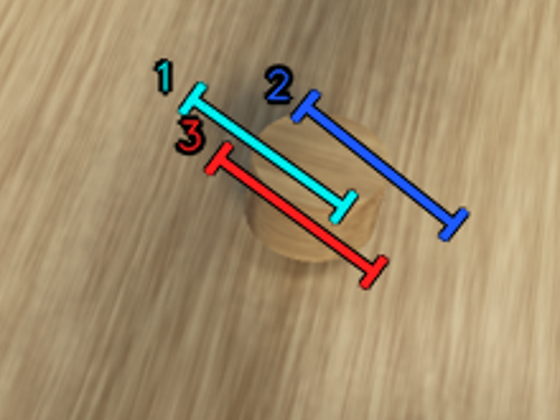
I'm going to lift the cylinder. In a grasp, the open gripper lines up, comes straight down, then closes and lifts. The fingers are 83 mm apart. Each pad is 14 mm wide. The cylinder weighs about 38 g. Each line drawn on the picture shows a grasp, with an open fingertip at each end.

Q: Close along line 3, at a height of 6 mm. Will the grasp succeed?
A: Yes
